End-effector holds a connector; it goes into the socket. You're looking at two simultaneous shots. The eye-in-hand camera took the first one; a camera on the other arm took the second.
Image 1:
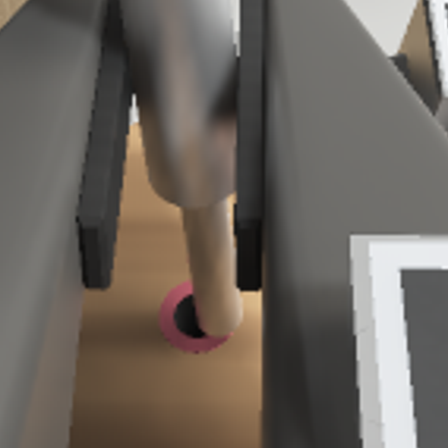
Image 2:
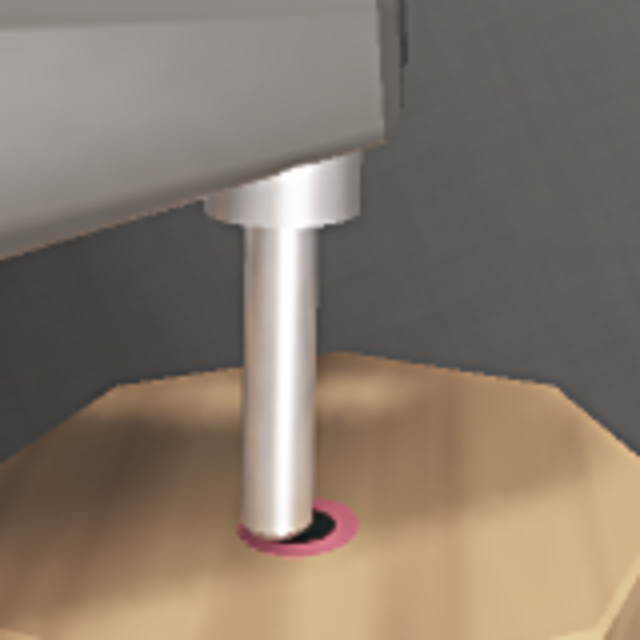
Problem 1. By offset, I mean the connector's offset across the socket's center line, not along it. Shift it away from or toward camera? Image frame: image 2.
Away
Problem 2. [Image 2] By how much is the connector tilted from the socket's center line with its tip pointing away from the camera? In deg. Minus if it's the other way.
-4
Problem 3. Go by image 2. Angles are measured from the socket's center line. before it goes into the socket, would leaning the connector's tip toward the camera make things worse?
yes
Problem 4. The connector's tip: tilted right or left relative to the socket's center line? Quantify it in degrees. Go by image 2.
left, 2 degrees
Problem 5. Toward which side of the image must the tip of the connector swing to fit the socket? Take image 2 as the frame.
Right
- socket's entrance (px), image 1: (197, 315)
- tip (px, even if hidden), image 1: (220, 319)
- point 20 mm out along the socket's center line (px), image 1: (191, 147)
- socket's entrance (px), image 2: (298, 526)
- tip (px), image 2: (276, 529)
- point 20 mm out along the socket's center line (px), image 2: (294, 186)
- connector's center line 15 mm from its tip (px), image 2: (281, 263)
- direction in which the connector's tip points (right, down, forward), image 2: [-0.03, 1.00, 0.07]
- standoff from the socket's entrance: 0.9 mm
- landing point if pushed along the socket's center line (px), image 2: (276, 544)
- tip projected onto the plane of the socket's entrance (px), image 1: (220, 327)
